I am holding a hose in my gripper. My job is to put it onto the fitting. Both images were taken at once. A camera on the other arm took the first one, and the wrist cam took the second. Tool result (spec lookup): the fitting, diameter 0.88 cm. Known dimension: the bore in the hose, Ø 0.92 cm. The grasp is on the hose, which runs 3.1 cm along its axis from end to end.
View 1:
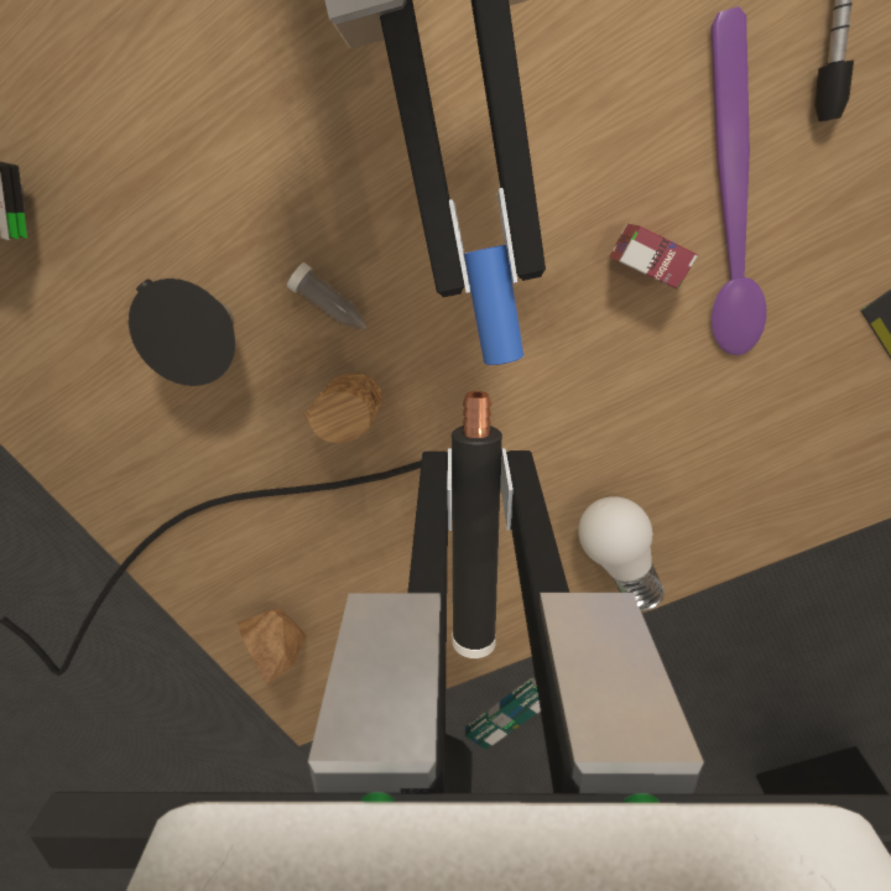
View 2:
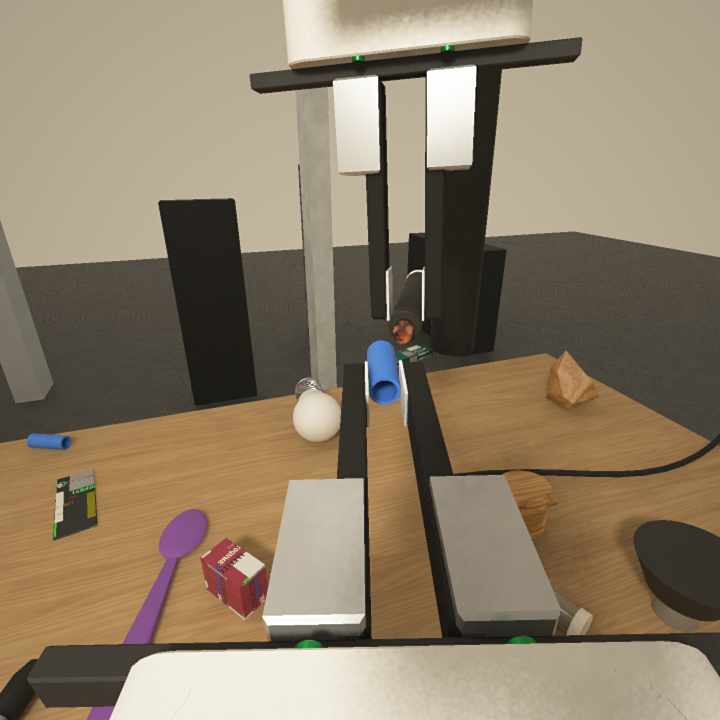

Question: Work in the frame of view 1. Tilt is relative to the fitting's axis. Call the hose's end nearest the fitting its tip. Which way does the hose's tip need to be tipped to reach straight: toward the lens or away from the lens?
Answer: Away from the lens, by 3°.
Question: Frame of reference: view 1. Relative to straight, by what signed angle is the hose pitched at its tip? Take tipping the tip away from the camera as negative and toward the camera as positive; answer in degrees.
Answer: +3°
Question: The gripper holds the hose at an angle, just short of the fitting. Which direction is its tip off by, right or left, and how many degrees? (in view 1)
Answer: Right, 11 degrees
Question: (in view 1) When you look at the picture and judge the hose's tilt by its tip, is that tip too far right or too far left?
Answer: The tip is too far right.
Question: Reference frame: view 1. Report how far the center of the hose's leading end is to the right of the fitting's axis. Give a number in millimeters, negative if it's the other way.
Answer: 7.5
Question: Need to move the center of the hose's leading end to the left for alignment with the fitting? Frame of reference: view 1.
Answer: yes
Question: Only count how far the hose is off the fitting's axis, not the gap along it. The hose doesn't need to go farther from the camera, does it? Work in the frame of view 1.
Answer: No, it doesn't.
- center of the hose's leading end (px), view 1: [503, 359]
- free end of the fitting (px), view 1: [477, 394]
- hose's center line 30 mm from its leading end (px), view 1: [485, 253]
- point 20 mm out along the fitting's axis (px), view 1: [478, 326]
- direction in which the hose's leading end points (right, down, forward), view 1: [0.20, 0.92, 0.34]
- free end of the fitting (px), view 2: [401, 336]
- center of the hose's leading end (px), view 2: [380, 352]
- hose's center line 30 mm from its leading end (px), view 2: [384, 389]
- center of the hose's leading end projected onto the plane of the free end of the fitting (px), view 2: [384, 344]
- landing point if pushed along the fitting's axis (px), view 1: [502, 390]
